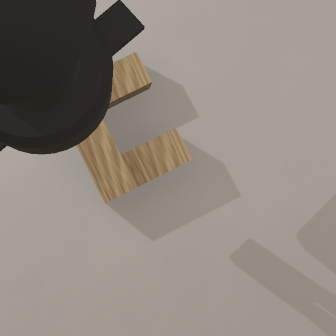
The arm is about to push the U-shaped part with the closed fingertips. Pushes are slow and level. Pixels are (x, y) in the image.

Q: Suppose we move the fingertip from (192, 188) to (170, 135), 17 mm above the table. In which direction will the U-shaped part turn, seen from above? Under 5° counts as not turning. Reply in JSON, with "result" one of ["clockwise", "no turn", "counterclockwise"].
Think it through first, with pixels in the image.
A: In the image, it goes mostly up.
The center of mass is at (114, 131).
The push's line passes right of the center of mass.
Pushing up, right of the center of mass, turns it counterclockwise.
Answer: {"result": "counterclockwise"}
